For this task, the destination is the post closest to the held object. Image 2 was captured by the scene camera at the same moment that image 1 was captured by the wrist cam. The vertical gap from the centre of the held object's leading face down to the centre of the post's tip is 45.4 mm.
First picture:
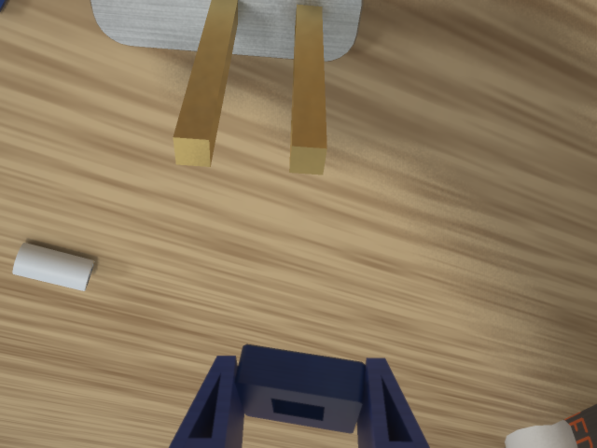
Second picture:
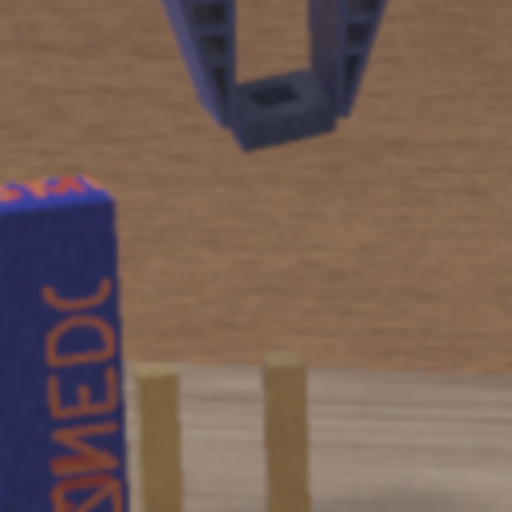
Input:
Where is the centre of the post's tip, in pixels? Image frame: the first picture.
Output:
(307, 161)
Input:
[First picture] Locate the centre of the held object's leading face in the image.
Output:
(303, 372)
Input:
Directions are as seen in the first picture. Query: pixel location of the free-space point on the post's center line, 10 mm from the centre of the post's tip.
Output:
(307, 194)
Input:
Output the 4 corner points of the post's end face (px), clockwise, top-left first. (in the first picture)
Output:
(291, 146), (327, 148), (323, 175), (289, 172)
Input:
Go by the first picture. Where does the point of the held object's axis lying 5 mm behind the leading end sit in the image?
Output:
(298, 405)
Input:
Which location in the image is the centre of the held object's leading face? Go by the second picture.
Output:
(278, 124)
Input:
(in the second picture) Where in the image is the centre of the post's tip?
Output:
(284, 359)
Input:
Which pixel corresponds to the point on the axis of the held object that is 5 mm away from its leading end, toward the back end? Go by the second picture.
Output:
(275, 99)
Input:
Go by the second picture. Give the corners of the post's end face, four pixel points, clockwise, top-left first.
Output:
(261, 354), (300, 351), (306, 363), (268, 366)
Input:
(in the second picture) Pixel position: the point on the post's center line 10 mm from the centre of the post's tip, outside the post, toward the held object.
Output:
(282, 307)
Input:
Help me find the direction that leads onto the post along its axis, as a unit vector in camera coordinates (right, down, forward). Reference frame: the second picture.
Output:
[0.01, 0.93, 0.37]
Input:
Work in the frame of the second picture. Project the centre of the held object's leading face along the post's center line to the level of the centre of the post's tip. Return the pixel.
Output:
(286, 365)
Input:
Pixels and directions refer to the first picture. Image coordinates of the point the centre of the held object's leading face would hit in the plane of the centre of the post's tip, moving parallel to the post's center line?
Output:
(305, 173)
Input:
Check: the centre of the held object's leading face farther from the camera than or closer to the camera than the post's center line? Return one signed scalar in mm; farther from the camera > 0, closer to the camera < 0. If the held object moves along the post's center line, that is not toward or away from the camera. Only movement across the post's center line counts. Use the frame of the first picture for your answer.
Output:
3.4
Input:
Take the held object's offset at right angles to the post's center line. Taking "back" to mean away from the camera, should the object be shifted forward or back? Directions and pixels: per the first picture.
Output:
forward
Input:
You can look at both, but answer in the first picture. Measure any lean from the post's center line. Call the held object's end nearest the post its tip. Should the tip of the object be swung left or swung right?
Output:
It should be swung left.
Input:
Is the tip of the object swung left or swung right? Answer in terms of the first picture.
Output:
It's swung right.
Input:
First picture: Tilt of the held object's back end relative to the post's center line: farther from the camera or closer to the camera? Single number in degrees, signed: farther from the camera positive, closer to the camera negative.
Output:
8
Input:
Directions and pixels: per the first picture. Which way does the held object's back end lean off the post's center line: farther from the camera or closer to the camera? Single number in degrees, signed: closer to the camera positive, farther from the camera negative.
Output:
-8
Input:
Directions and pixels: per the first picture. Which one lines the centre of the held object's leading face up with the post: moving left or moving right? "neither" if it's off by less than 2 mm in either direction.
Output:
neither
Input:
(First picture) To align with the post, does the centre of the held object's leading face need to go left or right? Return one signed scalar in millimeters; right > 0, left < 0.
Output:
0.5
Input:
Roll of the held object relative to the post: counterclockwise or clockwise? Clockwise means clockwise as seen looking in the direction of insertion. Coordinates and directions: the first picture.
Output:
counterclockwise
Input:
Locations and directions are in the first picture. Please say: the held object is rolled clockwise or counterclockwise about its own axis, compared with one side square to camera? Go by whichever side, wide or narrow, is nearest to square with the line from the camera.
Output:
counterclockwise
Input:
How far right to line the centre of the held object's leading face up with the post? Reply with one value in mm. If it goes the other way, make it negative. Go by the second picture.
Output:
-0.3
